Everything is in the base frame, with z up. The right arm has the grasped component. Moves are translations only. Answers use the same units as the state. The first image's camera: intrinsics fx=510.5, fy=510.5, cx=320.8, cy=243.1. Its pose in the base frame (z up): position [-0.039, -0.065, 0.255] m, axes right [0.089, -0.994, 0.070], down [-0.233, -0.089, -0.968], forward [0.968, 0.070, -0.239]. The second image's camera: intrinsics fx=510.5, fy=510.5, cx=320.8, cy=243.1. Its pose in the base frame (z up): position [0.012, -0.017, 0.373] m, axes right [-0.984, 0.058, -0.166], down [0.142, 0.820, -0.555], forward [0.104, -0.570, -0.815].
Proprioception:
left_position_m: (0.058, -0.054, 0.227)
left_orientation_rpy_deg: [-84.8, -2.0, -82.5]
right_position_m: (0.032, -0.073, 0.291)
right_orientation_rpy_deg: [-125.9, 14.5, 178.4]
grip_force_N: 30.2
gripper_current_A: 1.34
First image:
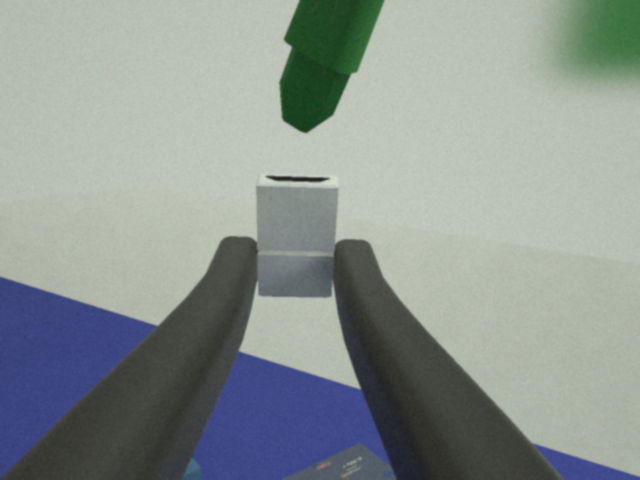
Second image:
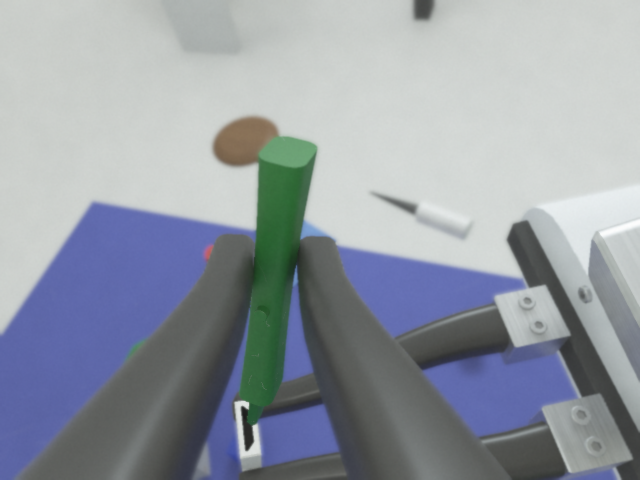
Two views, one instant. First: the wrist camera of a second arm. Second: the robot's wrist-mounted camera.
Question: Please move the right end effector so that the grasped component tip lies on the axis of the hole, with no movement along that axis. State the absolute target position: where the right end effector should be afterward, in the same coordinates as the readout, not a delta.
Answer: (0.035, -0.074, 0.292)
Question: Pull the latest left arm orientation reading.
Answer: [-84.8, -2.0, -82.5]
